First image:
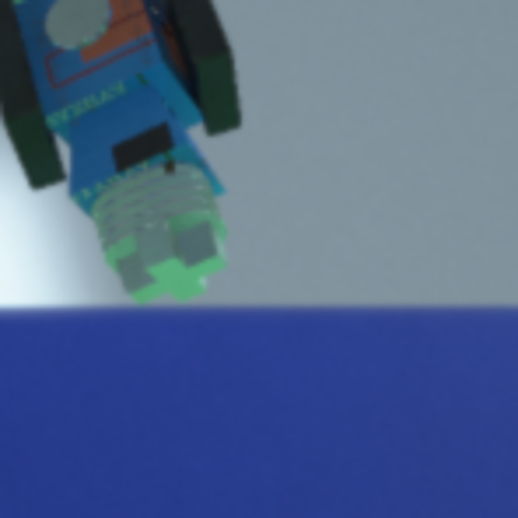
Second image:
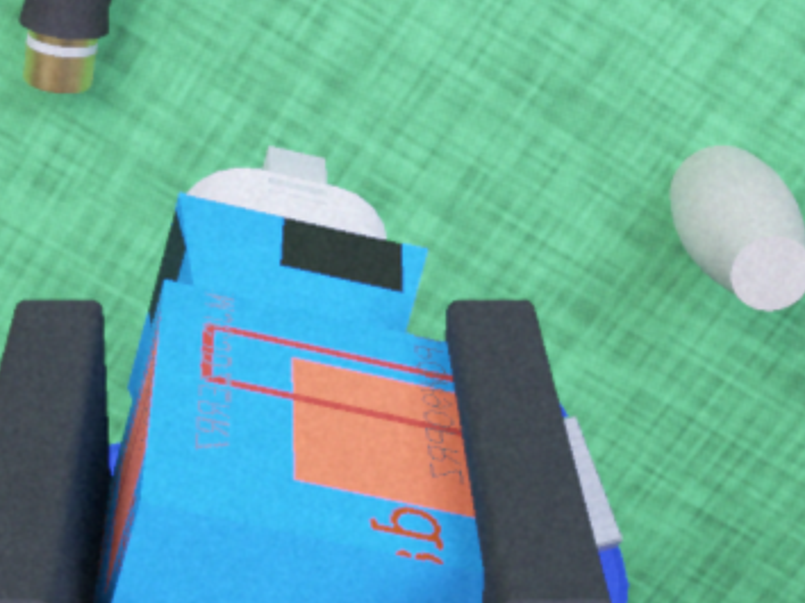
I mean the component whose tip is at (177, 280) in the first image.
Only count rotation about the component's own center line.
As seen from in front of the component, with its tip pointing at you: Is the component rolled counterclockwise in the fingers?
Yes
